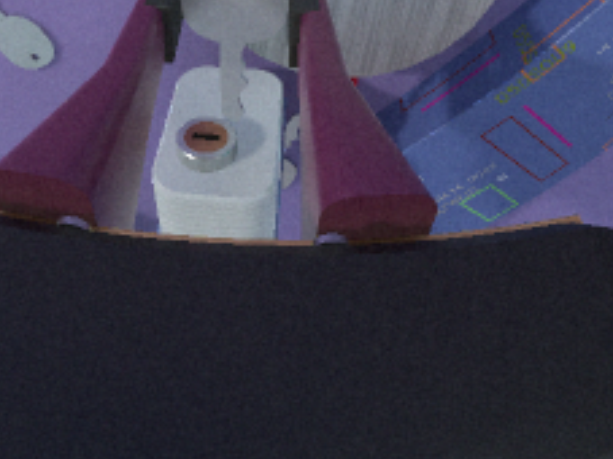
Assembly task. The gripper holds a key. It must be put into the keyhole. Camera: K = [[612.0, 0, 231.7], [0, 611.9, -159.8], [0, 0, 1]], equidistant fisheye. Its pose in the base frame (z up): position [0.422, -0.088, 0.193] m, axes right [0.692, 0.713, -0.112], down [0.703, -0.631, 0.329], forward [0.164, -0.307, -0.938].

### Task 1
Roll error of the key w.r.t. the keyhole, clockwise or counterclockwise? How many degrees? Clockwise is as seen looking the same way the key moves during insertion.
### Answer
Hard to tell from this view: somewhere between 21 degrees clockwise and 15 degrees counterclockwise. A closer look or another angle would help.
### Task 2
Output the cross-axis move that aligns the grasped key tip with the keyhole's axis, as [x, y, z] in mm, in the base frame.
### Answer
[-6.1, -6.5, -1.0]
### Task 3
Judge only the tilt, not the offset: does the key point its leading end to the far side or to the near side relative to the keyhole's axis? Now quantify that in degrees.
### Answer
0 degrees
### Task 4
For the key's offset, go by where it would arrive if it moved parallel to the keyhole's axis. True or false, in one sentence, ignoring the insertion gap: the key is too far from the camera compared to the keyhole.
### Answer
False, it is not too far from the camera.
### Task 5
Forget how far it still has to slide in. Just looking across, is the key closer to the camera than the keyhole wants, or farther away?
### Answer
closer
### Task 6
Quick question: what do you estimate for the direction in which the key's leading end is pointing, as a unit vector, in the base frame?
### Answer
[0.72, -0.70, -0.01]
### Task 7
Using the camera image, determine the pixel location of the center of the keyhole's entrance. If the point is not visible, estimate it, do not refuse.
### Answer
(206, 136)
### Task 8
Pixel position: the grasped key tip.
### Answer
(234, 118)
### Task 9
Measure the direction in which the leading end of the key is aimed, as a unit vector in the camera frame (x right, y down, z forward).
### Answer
[0.00, 0.94, 0.34]
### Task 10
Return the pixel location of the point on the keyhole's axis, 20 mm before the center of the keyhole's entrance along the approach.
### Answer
(203, 90)
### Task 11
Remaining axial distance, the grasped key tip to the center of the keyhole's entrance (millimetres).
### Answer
10.2 mm
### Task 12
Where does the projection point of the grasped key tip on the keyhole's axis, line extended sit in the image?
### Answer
(204, 114)
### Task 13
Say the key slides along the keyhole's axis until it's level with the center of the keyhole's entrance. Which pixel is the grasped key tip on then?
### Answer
(234, 141)
